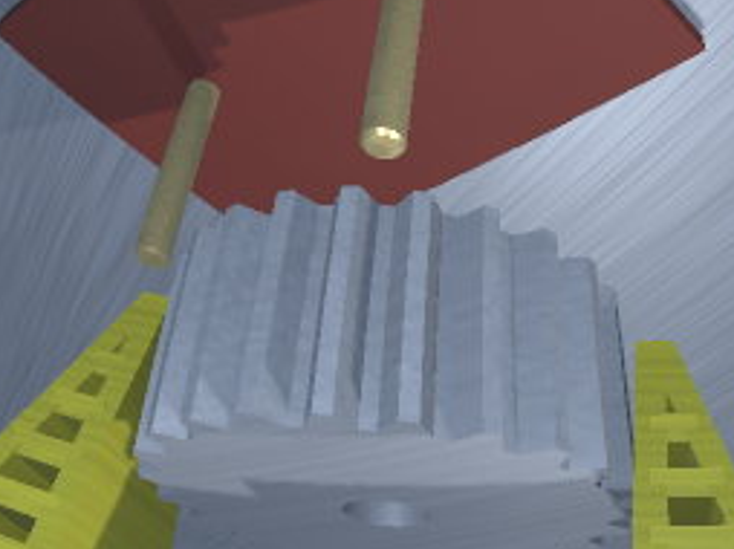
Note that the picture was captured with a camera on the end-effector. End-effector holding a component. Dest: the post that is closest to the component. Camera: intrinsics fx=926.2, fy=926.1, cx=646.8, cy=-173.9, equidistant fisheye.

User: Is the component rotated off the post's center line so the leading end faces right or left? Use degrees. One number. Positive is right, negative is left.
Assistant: 0
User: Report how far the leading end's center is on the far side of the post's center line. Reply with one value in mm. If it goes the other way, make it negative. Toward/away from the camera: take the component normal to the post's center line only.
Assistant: -10.1
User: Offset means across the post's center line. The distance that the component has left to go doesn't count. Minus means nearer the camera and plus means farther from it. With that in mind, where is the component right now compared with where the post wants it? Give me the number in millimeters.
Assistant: -10.1 mm
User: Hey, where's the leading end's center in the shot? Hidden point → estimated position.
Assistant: (397, 320)
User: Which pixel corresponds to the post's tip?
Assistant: (382, 147)
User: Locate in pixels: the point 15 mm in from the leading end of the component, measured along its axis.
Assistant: (389, 439)
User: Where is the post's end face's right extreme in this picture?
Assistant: (401, 149)
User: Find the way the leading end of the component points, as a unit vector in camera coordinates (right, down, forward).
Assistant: [-0.11, -0.49, 0.87]
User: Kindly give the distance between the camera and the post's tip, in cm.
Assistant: 13.7 cm
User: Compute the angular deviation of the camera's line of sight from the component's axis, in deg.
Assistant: 60°
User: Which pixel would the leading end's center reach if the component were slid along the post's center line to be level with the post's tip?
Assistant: (416, 104)
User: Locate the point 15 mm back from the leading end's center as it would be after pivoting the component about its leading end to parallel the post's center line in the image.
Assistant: (389, 439)
